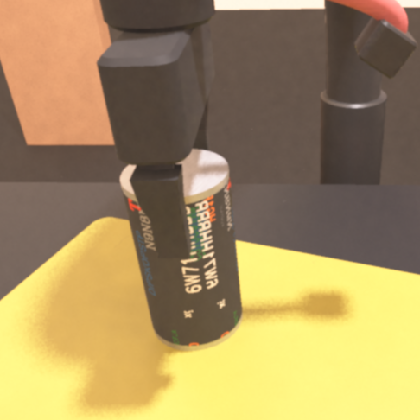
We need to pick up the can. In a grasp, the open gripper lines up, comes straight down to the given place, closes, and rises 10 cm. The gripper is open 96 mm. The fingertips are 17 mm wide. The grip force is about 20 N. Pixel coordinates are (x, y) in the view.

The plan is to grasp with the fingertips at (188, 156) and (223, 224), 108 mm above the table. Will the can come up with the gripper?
Yes.
